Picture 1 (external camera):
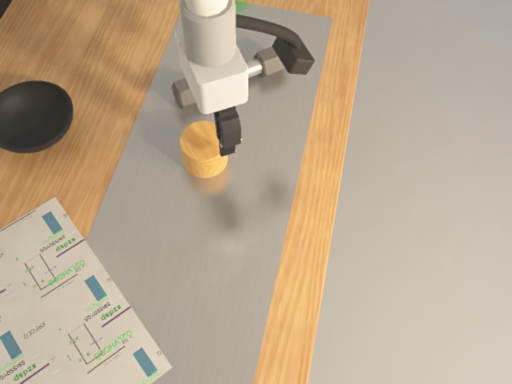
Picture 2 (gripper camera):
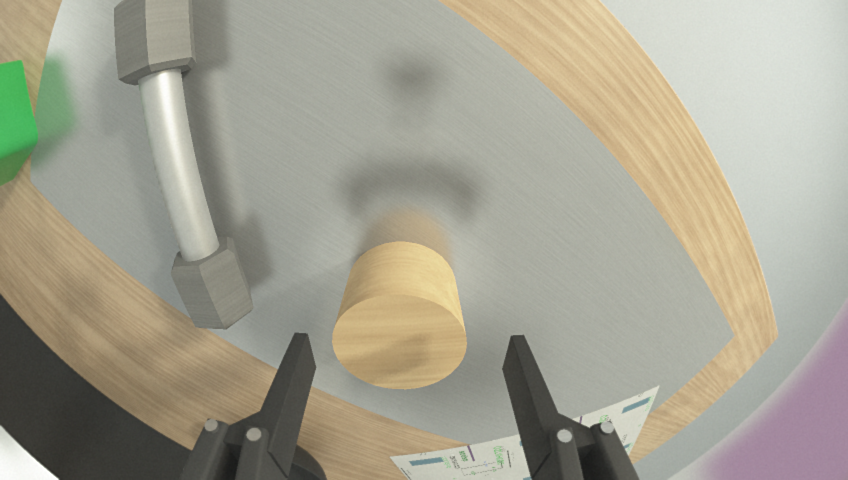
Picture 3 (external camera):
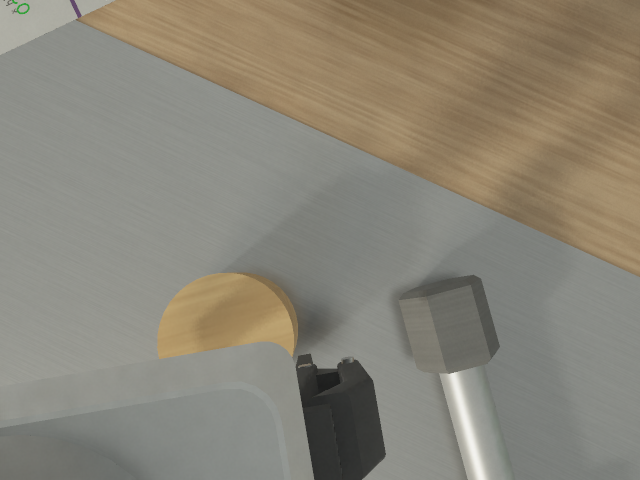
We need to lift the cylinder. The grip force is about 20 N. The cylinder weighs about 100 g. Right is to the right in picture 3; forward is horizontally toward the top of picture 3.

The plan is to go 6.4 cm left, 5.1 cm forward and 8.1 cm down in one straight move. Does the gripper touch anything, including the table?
Yes
